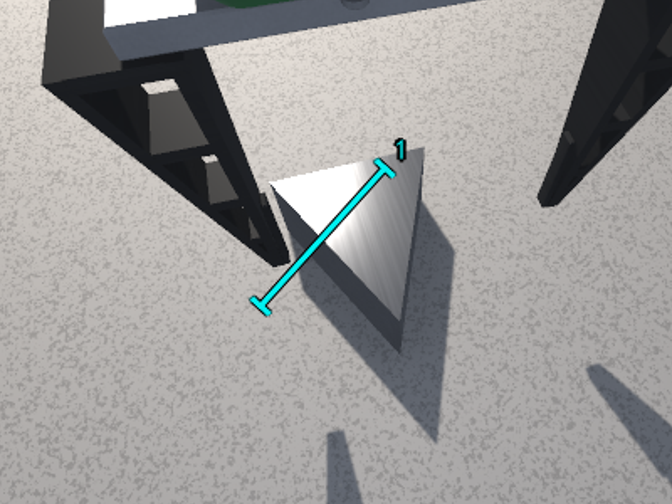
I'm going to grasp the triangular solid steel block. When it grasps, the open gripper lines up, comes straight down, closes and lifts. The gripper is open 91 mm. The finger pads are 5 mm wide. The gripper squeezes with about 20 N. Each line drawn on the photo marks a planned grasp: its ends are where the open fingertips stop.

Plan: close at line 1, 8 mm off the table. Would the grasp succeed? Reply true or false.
false
